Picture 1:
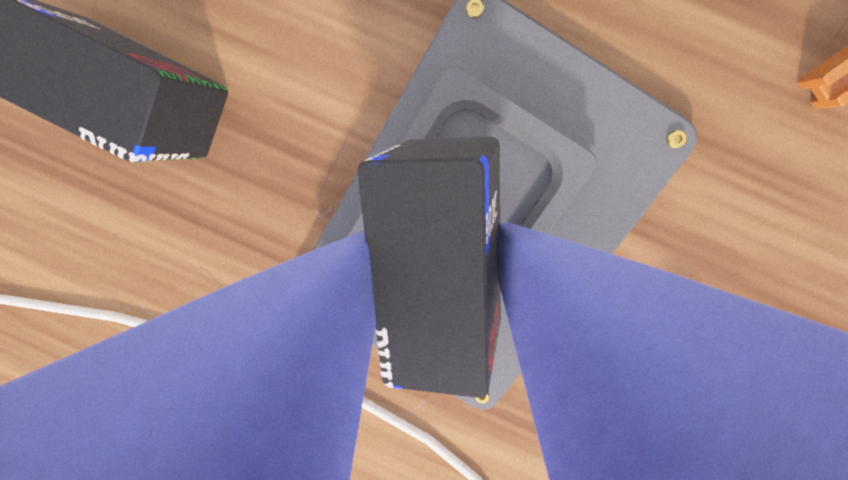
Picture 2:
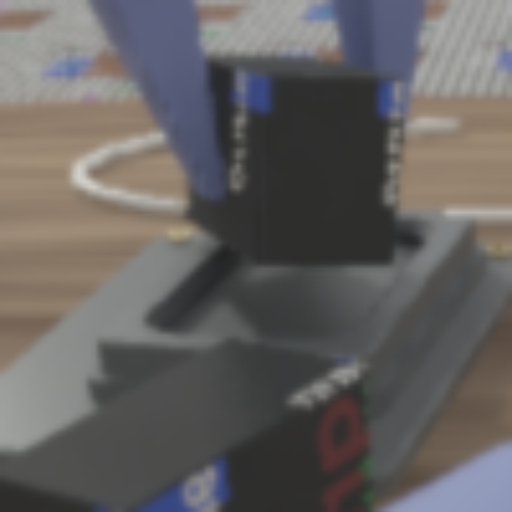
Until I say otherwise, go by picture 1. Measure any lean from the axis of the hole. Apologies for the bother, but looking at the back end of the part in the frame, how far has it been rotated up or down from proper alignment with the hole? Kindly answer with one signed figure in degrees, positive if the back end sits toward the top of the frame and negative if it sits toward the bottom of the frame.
-8.1°

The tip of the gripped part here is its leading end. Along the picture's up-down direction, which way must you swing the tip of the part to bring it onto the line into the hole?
Downward

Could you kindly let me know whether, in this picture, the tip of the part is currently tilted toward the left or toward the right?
The tip is tilted toward the right.

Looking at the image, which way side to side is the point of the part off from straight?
Right

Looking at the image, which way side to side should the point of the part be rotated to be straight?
Left

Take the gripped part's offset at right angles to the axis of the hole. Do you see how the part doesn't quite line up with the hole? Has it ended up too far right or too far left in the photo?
It's ended up too far right.

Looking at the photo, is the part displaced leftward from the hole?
No

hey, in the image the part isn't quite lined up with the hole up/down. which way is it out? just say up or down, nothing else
down

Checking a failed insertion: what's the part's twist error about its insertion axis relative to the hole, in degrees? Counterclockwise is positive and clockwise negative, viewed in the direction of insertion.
34.1°

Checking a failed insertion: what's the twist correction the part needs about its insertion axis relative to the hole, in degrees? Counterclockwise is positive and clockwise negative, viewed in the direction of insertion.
-34.1°

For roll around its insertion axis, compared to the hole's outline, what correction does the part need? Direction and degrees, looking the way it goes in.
Clockwise 34.1°
